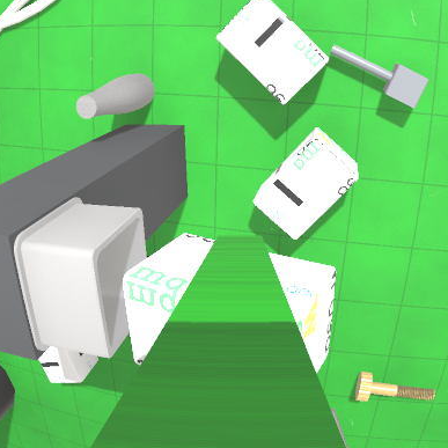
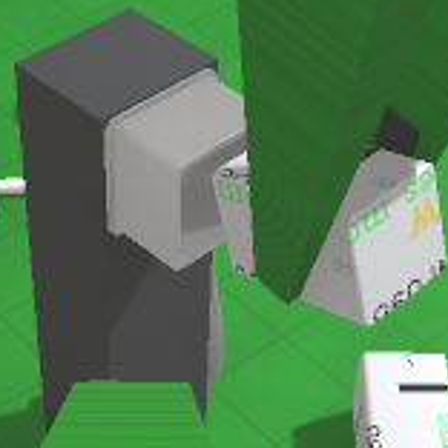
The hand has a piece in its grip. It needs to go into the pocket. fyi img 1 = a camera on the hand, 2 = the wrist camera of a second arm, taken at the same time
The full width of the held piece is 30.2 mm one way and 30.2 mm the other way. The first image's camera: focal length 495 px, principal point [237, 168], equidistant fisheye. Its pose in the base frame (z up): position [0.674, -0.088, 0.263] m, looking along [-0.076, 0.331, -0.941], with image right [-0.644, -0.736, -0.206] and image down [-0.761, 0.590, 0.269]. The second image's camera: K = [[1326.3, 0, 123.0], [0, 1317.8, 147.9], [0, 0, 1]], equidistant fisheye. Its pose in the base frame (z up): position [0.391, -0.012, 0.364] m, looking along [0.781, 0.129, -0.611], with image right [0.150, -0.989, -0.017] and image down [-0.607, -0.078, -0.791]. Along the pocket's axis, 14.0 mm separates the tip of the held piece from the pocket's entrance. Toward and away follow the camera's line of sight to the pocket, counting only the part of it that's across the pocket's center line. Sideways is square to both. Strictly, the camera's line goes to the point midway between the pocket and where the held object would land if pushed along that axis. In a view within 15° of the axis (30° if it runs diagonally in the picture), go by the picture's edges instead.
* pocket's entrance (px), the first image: [125, 280]
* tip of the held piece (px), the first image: [160, 297]
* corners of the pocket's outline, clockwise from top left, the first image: [95, 256], [140, 214], [149, 299], [111, 351]
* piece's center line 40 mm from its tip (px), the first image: [291, 337]
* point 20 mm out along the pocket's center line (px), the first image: [188, 287]
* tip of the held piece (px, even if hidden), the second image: [264, 197]
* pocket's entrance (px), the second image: [224, 193]
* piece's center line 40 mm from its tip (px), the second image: [382, 239]
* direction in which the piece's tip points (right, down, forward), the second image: [-0.61, -0.22, 0.76]
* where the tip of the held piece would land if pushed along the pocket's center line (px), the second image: [225, 172]
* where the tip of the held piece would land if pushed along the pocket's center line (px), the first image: [116, 291]
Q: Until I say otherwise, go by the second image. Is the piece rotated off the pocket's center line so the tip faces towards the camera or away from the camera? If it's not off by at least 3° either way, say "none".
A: away
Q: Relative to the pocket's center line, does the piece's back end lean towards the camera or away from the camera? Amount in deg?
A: towards, 13°
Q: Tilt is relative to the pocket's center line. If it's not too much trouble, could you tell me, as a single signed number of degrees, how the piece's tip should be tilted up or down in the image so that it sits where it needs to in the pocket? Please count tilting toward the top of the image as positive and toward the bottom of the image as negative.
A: +10°
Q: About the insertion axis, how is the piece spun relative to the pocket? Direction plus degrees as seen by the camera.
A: CCW 2°
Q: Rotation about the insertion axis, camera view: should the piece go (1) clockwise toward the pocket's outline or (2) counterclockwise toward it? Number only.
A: 1
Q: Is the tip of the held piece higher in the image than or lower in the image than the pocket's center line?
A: higher
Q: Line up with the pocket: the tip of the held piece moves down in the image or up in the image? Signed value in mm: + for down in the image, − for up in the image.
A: 5
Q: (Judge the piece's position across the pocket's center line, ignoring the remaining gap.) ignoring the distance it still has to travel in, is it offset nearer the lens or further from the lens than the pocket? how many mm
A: nearer the lens, 5 mm
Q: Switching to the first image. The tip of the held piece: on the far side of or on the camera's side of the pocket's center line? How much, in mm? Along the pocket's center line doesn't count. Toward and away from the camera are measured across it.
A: camera's side, 6 mm
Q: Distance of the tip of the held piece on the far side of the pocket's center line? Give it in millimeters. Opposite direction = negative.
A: -6
